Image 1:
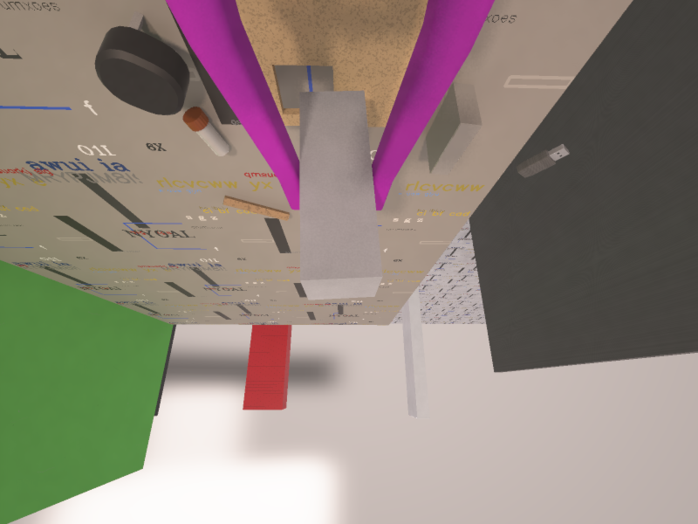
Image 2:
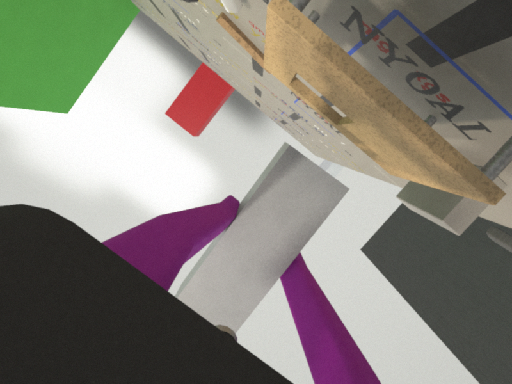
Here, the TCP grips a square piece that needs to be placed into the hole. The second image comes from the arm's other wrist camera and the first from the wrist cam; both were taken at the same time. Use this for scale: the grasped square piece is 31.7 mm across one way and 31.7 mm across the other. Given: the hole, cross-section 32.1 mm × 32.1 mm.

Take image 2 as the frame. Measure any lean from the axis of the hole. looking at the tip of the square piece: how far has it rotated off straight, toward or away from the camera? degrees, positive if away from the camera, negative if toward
-2.0°
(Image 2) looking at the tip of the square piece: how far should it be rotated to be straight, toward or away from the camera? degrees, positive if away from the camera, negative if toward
+2.0°
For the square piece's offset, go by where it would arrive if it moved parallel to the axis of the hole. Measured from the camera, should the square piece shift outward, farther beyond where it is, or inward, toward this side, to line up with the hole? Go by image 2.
Outward
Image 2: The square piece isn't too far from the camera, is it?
No, it isn't.
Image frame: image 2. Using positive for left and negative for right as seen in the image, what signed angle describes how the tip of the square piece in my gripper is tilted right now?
3.0°
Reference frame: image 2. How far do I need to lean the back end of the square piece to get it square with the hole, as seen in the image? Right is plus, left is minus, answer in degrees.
-3.0°
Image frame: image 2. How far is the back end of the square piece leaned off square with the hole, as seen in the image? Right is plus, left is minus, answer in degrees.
3.0°
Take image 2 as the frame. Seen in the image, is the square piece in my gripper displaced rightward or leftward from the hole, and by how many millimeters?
Rightward, 16.6 mm
